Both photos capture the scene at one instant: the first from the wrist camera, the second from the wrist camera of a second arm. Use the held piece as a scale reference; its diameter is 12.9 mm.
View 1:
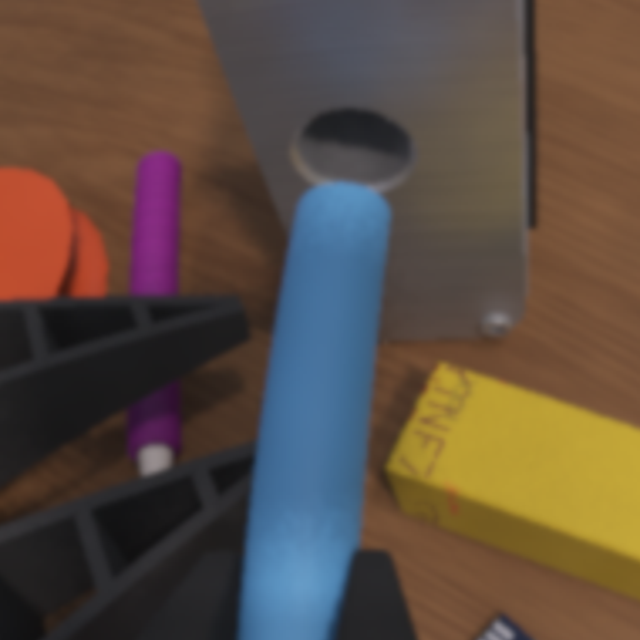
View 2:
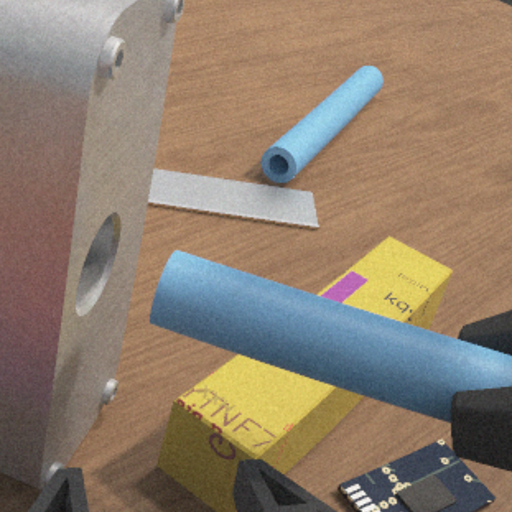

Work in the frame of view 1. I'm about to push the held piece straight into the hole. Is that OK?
Yes. It's lined up and straight, so push it straight in.
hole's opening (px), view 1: x=353, y=154
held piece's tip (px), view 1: x=343, y=213
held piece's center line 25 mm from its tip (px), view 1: x=321, y=368
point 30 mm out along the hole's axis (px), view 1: x=327, y=322
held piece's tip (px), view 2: x=164, y=287
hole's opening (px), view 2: x=99, y=264
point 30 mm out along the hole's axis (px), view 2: x=268, y=322
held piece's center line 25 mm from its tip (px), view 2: x=308, y=335
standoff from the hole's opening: 11.8 mm
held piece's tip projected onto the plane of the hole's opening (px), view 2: x=99, y=264
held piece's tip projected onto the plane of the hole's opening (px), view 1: x=353, y=154
